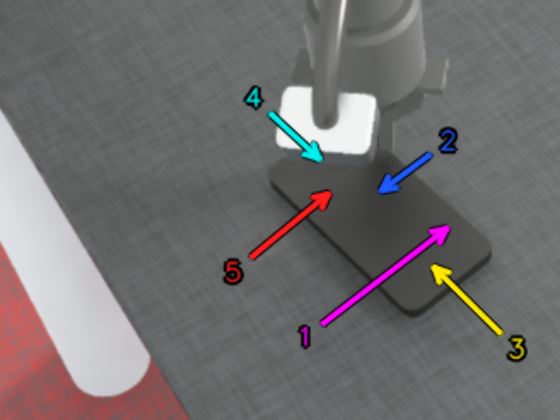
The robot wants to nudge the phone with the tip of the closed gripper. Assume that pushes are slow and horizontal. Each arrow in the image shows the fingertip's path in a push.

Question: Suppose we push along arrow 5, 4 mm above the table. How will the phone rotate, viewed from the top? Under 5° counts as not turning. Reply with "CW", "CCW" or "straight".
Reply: CW
